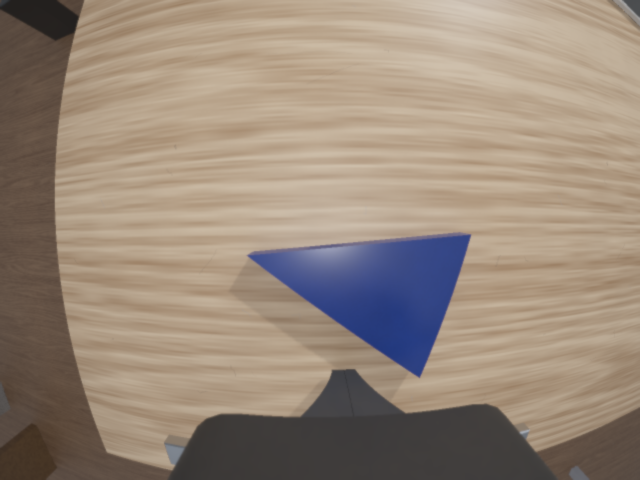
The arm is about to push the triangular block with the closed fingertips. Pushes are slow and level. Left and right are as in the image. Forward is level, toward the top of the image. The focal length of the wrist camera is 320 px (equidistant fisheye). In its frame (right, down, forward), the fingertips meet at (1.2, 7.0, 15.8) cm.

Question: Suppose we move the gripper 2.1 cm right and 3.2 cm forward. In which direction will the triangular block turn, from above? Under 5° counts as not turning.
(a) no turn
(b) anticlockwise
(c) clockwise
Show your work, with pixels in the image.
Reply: The push goes from (343, 372) to (385, 315).
In the image, it goes mostly up.
The center of mass is at (382, 290).
The push's line passes right of the center of mass.
Pushing up, right of the center of mass, turns it counterclockwise.
Answer: b

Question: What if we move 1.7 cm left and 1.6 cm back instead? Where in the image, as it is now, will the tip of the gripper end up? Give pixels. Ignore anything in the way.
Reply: (311, 397)

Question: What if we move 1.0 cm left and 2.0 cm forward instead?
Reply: (324, 338)

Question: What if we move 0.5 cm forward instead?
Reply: (343, 363)

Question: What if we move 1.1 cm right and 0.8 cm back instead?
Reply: (364, 384)
